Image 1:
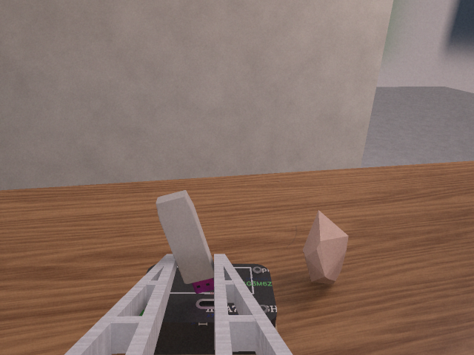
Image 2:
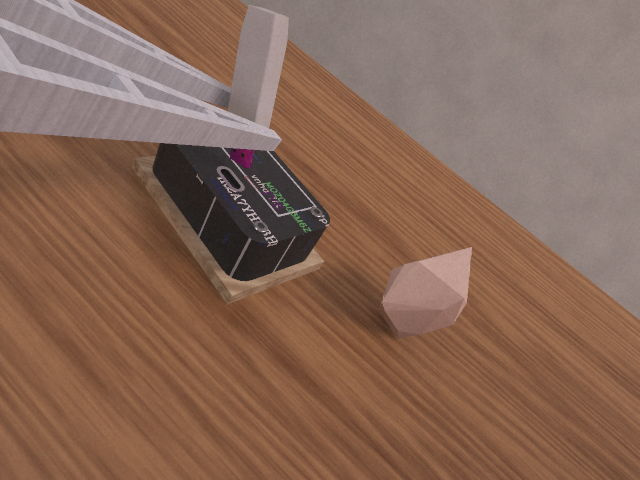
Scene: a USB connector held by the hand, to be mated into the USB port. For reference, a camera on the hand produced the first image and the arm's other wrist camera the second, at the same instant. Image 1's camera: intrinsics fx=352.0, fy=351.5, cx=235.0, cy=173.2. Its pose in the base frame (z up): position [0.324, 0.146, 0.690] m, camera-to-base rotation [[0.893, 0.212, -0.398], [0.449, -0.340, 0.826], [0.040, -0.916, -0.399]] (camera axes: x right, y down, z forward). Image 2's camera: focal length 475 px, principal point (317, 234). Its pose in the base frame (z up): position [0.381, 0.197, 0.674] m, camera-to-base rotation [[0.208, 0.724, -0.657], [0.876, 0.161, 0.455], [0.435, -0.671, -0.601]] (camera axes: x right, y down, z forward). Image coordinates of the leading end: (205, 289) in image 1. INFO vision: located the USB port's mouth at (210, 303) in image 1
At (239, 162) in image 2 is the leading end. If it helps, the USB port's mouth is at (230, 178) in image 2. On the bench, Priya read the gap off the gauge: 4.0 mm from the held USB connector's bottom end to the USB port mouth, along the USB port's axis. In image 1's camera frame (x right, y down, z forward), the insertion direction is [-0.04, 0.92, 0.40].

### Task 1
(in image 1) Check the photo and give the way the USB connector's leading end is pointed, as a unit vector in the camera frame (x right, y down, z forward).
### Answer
[0.25, 0.89, 0.38]
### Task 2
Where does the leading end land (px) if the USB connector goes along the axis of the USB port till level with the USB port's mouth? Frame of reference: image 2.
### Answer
(235, 173)
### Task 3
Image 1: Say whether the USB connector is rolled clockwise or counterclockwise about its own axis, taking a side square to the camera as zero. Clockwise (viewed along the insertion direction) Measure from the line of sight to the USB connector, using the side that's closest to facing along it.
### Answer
Clockwise
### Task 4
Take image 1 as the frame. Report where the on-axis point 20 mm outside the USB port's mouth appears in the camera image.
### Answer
(211, 261)
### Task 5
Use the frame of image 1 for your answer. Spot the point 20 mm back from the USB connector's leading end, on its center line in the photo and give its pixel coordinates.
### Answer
(190, 248)
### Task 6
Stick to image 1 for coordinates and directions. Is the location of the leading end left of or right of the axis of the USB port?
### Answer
Left
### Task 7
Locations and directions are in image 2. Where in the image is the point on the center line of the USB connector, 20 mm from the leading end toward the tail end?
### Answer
(252, 95)
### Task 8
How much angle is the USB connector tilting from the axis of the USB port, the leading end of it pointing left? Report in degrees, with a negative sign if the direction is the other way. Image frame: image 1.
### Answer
-17
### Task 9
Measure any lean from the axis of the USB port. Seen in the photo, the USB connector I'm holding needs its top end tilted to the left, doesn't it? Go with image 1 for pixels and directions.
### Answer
No
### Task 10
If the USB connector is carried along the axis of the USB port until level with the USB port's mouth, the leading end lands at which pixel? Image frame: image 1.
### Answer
(205, 298)
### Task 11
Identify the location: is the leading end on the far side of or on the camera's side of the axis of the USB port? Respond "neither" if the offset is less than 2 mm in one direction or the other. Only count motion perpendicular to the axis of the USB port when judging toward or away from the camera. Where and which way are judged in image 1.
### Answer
Far side
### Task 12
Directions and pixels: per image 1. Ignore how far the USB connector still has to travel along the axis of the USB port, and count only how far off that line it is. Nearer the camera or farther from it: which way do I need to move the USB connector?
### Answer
Nearer the camera.
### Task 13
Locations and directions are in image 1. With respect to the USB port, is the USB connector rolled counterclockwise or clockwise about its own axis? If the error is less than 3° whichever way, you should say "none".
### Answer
none
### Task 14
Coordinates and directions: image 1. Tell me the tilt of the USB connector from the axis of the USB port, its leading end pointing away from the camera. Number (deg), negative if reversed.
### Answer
-1
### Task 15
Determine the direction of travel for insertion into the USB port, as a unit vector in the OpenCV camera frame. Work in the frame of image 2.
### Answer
[-0.44, 0.67, 0.60]
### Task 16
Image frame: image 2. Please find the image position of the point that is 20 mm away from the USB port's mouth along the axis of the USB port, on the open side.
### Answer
(254, 123)
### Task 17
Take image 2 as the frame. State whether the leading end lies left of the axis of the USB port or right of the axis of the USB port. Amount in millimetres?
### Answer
1 mm right
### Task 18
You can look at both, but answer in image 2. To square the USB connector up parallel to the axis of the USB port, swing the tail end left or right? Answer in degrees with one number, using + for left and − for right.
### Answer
-12
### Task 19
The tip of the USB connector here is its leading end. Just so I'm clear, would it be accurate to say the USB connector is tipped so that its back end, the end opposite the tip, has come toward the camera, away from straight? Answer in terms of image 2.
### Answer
No
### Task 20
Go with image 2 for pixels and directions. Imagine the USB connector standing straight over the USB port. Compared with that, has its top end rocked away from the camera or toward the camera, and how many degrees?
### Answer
Away from the camera, 12 degrees.
